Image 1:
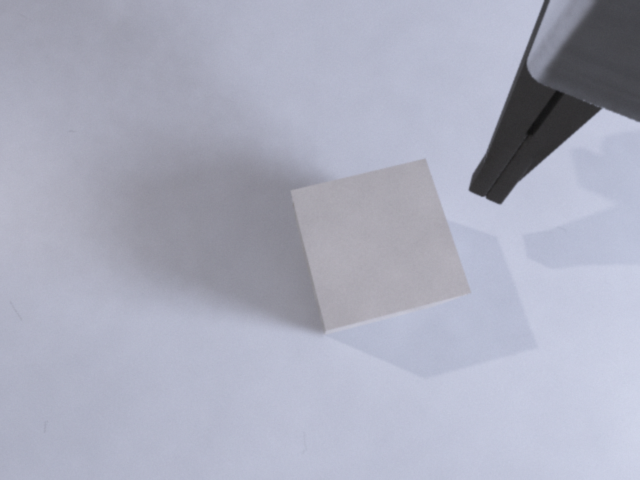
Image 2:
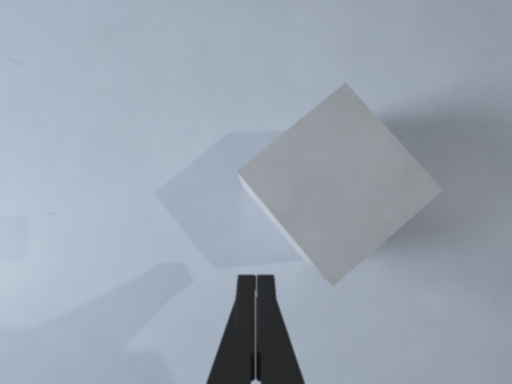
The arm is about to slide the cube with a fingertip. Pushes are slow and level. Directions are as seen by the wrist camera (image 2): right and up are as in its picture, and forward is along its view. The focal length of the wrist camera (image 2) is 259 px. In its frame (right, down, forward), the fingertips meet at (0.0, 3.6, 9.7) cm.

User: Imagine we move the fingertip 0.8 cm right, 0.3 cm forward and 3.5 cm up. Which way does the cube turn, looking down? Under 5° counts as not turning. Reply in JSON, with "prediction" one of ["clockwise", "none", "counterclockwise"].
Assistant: {"prediction": "clockwise"}

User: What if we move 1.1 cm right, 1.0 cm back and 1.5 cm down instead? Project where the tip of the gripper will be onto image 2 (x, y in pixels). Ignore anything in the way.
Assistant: (289, 342)

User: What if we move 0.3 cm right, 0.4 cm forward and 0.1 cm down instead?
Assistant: (264, 285)

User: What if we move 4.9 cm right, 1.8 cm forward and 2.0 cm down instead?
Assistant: (365, 316)

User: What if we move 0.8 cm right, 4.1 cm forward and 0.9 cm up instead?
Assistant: (271, 241)
